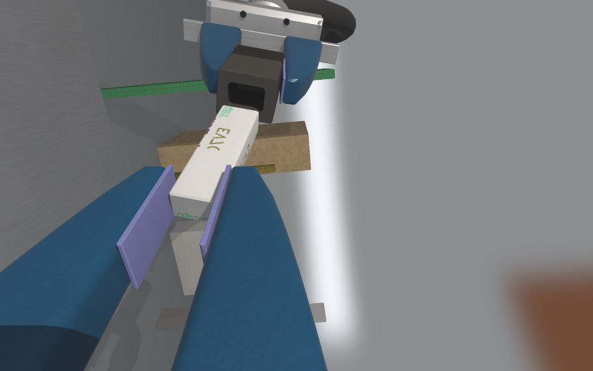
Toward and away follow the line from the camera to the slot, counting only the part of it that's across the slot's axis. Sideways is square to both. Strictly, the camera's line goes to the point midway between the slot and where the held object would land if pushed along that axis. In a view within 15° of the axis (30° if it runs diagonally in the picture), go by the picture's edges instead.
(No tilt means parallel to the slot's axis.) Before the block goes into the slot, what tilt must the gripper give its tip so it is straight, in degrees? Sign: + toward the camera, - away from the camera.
-9°

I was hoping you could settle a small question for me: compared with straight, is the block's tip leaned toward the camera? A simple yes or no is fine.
Yes

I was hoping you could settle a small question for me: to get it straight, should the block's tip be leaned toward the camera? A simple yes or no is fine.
No

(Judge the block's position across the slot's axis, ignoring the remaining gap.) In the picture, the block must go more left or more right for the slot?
More left

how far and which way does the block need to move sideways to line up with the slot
2 mm left

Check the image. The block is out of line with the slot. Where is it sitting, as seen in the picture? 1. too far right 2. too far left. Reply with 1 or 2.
1

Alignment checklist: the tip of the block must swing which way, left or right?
left

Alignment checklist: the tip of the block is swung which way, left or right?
right

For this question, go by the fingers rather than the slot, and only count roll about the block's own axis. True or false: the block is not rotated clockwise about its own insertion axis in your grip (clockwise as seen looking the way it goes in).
False

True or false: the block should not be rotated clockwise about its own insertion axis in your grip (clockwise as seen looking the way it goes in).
True

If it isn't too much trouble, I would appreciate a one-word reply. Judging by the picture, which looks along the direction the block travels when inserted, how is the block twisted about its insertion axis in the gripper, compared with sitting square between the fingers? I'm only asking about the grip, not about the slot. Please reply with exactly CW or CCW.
CW
